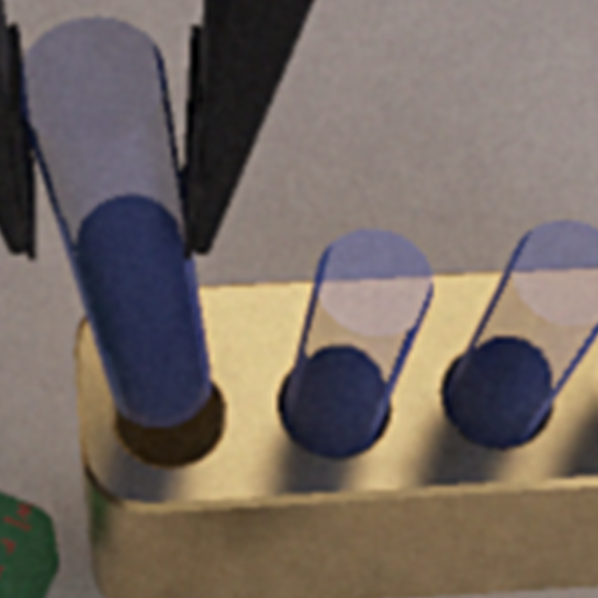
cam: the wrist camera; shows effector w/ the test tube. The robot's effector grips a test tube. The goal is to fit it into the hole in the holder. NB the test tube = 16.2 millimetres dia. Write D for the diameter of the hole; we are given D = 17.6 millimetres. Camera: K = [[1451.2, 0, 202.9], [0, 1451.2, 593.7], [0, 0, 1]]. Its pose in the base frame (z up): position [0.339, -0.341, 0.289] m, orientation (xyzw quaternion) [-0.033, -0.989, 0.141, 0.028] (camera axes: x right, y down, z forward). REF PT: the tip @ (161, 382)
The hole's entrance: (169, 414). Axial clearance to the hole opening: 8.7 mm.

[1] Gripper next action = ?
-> Tilt the test tube's top 7° to the right, pivoting on its tip. Move the test tube 2 mm to the right and 2 mm nearer to the camera. Then guide it straight in.
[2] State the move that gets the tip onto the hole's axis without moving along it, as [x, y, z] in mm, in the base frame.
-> [-1.3, 1.8, 0.0]
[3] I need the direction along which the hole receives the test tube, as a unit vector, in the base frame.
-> [0.00, 0.00, -1.00]
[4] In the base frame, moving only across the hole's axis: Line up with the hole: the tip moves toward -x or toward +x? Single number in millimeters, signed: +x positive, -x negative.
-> -1
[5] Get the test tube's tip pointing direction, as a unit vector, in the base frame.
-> [-0.12, 0.02, -0.99]
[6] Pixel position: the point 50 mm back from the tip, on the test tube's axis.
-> (120, 208)
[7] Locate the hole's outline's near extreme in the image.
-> (166, 465)
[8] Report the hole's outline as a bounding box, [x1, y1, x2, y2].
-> [115, 364, 223, 465]
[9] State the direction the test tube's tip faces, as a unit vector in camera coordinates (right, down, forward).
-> [0.07, 0.29, 0.95]
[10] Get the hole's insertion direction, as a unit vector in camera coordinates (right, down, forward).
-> [-0.05, 0.28, 0.96]
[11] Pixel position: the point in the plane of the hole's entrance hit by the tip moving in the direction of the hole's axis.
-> (160, 404)
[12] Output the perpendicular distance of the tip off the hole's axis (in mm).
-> 2 mm
